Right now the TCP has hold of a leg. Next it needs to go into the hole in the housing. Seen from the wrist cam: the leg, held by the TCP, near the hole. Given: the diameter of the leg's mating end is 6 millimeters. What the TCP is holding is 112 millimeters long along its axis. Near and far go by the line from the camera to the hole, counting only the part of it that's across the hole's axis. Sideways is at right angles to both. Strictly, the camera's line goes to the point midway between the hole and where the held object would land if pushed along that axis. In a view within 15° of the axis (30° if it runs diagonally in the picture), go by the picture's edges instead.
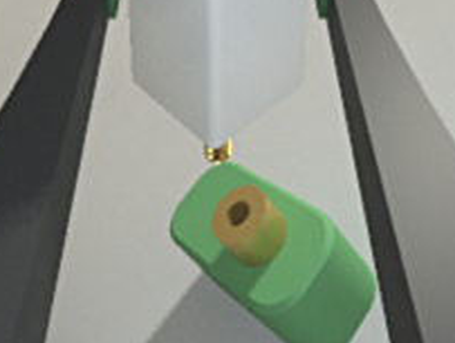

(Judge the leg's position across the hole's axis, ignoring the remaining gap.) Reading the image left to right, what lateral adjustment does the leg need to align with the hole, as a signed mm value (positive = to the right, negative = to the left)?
-5.4 mm

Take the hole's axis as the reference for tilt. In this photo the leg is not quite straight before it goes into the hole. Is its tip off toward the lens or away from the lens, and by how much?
Away from the lens, 20°

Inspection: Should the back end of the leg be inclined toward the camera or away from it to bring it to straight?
The back end should be inclined 20° away from the camera.

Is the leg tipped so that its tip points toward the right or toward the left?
Its tip points toward the left.

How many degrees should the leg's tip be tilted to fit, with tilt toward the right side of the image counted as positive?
25°

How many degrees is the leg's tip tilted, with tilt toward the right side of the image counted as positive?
-25°
